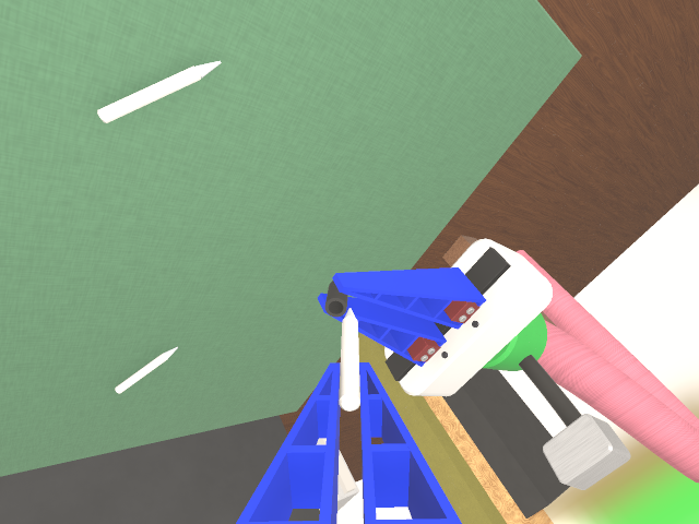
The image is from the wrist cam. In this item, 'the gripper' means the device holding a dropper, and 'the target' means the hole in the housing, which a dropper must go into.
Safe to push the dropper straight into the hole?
No. Tilt the dropper's tail end 3 deg away from the viewer, pivoting on its tip. Move the dropper 8.0 mm to the left and 1.3 mm away from the viewer. Then slide it straight in.
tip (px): [350, 309]
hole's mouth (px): [335, 307]
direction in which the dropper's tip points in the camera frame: [0.00, -0.36, 0.93]
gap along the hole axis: 2.3 mm
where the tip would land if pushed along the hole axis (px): [350, 307]
